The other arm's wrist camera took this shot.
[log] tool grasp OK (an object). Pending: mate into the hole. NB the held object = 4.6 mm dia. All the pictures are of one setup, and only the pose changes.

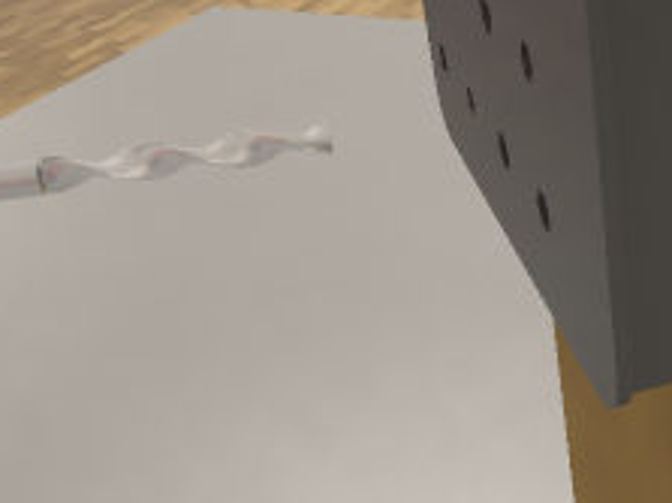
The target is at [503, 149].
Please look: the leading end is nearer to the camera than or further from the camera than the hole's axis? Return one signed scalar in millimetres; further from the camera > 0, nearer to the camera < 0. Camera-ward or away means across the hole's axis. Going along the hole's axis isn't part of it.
6.7

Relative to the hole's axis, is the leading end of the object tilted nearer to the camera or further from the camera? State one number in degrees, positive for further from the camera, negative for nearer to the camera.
-3
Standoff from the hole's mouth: 19.8 mm

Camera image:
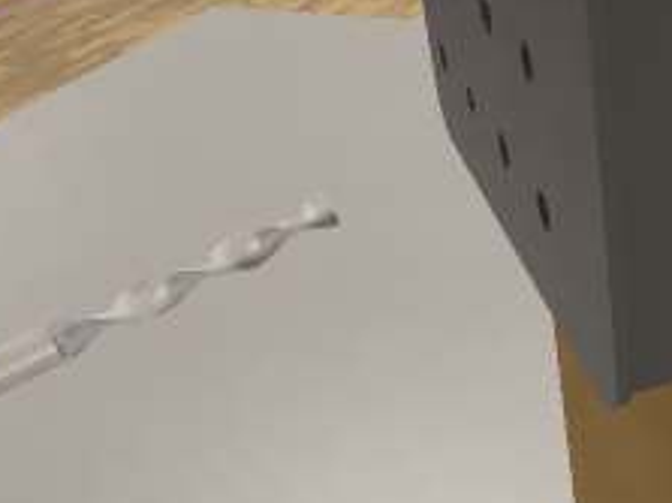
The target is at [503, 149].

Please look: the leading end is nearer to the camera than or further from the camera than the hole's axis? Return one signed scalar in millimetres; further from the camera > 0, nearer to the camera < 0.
0.1

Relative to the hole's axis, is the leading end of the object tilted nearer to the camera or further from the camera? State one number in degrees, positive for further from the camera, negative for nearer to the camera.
10
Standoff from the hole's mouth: 22.1 mm

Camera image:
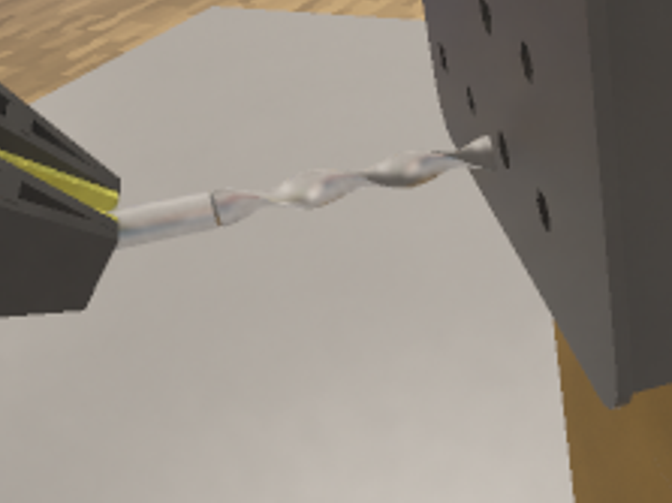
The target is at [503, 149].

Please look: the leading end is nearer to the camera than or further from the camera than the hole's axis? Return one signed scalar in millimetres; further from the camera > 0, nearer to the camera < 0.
0.0

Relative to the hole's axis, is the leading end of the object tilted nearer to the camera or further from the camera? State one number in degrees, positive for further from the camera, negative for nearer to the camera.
0
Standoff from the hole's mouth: 1.5 mm

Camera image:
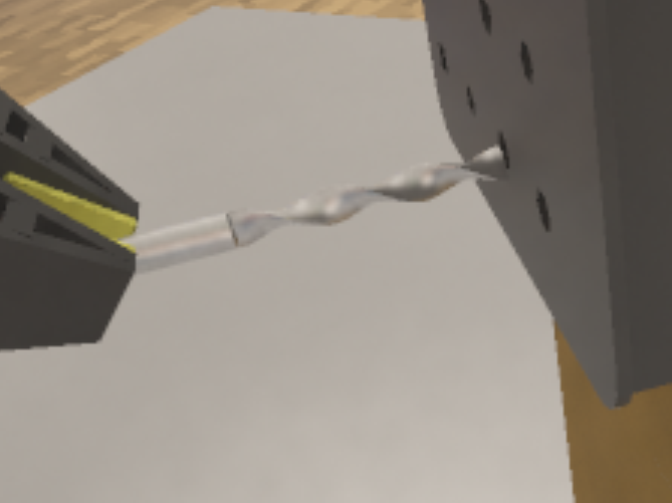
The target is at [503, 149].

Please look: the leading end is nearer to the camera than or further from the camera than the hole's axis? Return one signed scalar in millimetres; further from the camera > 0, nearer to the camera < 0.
0.8

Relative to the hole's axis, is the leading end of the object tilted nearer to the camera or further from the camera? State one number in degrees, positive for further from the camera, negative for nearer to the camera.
3
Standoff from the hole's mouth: 0.3 mm

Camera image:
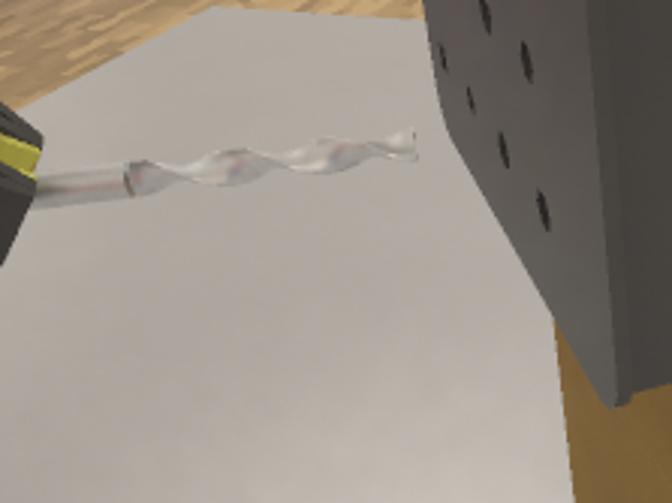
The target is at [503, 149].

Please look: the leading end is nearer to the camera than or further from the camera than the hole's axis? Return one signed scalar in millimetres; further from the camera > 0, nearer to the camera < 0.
-1.2

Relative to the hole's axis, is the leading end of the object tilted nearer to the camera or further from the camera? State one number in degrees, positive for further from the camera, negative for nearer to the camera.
-11
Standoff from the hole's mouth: 10.7 mm

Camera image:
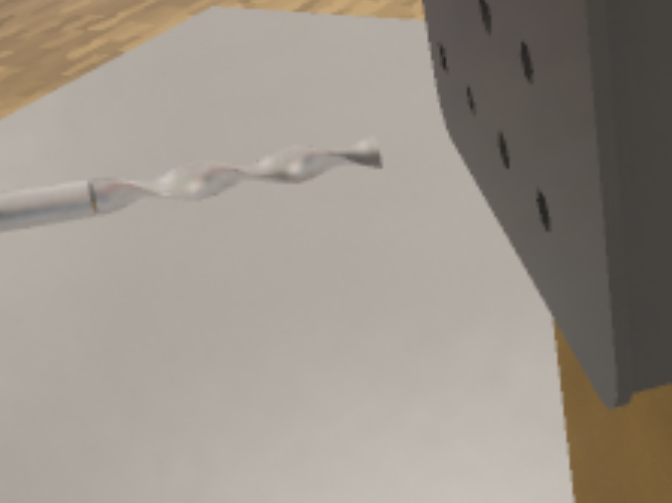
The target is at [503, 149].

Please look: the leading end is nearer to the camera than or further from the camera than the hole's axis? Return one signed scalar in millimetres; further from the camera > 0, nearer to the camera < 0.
6.1

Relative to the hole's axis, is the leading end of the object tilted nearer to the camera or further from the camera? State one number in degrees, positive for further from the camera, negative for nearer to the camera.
2
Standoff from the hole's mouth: 14.5 mm

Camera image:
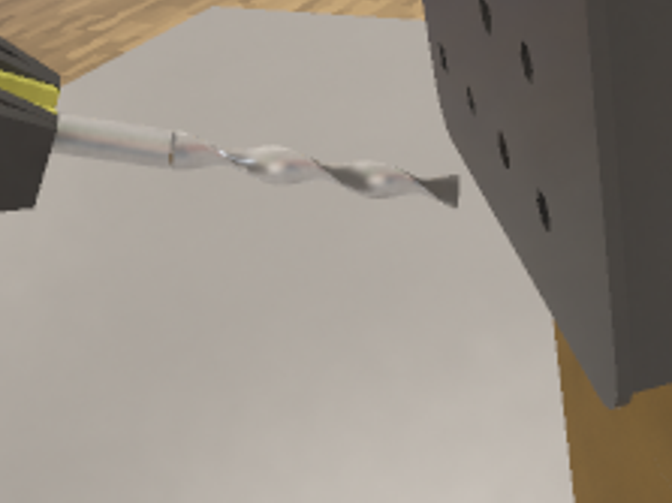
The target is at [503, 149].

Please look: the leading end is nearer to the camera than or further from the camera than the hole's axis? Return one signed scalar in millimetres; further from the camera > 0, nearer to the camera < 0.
1.8

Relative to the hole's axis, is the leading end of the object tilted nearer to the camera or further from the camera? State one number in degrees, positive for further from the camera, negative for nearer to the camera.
5
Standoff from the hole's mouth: 6.5 mm

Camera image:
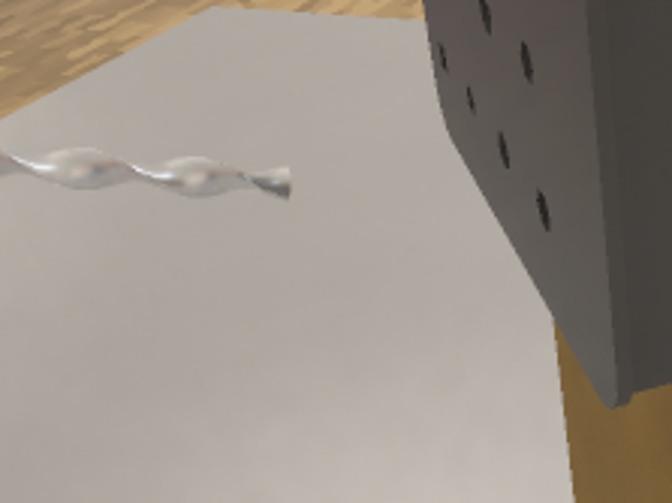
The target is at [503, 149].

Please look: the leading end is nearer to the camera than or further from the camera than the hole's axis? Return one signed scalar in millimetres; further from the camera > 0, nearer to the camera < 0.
-3.0

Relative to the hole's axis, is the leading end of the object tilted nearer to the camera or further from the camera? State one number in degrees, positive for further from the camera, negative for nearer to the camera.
9
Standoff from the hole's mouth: 26.1 mm
